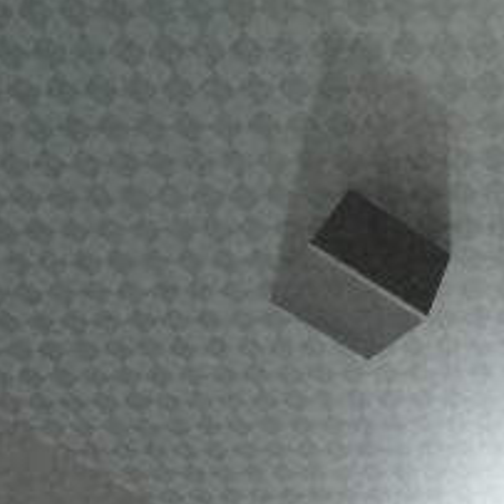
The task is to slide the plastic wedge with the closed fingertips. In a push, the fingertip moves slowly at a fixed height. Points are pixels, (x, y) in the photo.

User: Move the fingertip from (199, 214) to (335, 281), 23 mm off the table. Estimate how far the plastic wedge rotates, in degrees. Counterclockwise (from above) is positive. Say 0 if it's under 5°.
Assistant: 0
